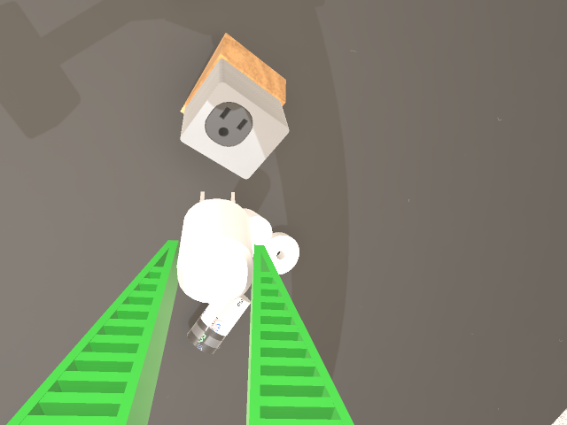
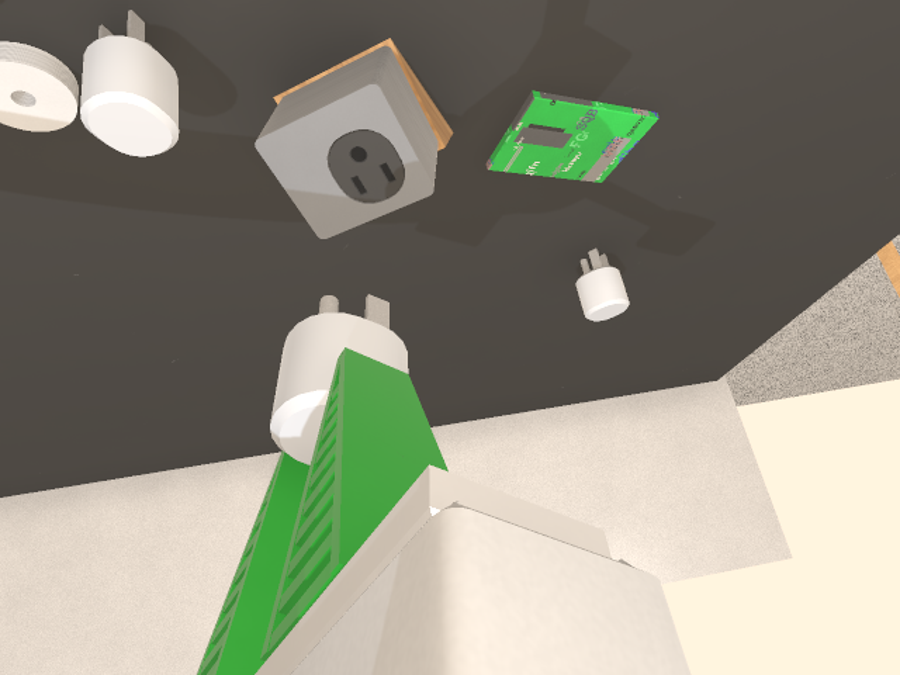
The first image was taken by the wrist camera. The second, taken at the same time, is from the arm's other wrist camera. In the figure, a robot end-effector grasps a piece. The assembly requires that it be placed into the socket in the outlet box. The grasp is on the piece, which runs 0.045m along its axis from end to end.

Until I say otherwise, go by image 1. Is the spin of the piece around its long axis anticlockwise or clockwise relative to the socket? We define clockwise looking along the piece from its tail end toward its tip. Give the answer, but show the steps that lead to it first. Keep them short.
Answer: Across its tip, its midline runs from (201, 207) to (234, 208)
Matched to the socket, that would run from (203, 200) to (231, 215)
So it's rolled about 34° anticlockwise
So: Anticlockwise
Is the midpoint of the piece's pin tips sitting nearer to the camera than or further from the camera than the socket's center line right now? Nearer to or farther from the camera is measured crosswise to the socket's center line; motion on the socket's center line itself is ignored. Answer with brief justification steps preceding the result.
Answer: Image 1: tip at (217, 208), socket at (229, 125)
Image 2: tip at (349, 308), socket at (366, 168)
Let g be the gap along the axis, d the offset away from image 1's camera, and s the offset to the right in image 1
s ≈ -6.7 mm
In image 1 it looks 35.3 mm out along the axis: 0.44 g + 0.9 d + 0.03 s = 35.3
In image 2 it looks 36.5 mm out along the axis: 0.46 g - 0.15 d + 0.87 s = 36.5
Solving: g = 90.5 mm, d = -4.8 mm
So: Nearer
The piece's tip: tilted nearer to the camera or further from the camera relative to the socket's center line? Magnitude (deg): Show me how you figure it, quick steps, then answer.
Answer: Tip at (217, 208)
30 mm back along its center line: (216, 249)
If it were straight, that would be at (217, 256)
The difference has a component of 5.9 px nearer to the camera
At about 1.92 px/mm, that's 5.9 / 1.92 = 3.1 mm
Its tail end leans asin(3.1 / 30) = 6° that way, so its tip points further from the camera
So: Further, 6°
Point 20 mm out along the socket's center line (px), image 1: (229, 140)
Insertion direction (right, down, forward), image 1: [-0.13, -0.62, 0.78]
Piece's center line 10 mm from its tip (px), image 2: (348, 333)
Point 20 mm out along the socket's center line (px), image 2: (359, 193)
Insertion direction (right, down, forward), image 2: [0.03, -0.65, 0.76]
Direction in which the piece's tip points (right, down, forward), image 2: [-0.07, -0.68, 0.73]
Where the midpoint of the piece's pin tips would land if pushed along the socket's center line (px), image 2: (385, 159)
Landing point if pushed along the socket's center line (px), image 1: (217, 118)
